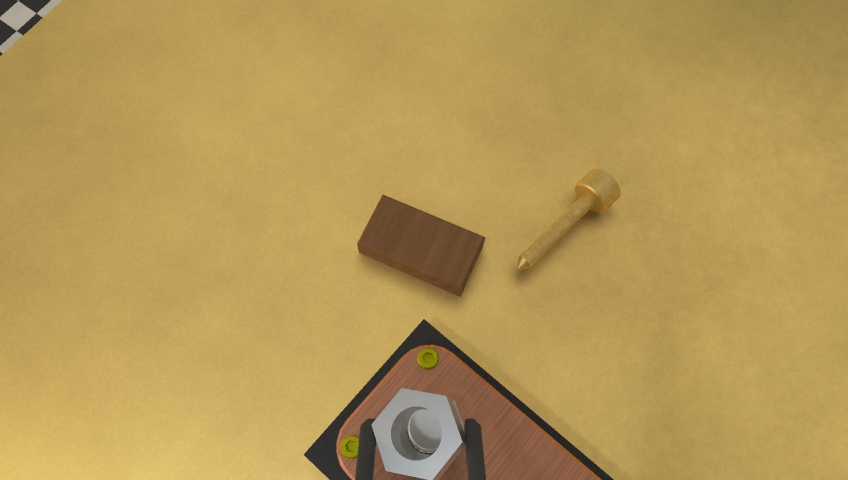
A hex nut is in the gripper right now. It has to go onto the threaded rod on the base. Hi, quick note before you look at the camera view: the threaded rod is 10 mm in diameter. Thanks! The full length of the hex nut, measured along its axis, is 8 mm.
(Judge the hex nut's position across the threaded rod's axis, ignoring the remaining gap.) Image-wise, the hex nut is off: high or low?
Low
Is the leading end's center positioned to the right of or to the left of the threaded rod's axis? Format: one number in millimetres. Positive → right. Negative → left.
-1.3
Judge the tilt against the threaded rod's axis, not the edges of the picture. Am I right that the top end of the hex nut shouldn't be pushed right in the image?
No
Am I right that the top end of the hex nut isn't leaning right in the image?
Yes
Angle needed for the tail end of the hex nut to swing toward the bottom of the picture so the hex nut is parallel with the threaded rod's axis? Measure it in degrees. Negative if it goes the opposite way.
-3
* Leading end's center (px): (424, 434)
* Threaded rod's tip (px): (429, 427)
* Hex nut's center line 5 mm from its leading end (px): (419, 433)
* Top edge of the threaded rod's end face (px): (429, 405)
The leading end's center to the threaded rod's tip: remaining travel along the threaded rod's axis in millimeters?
Unclear from nearly end-on: probably 4 to 22 mm. A look from the side would settle it.
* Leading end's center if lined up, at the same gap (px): (430, 422)
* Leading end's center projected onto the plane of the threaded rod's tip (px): (423, 438)
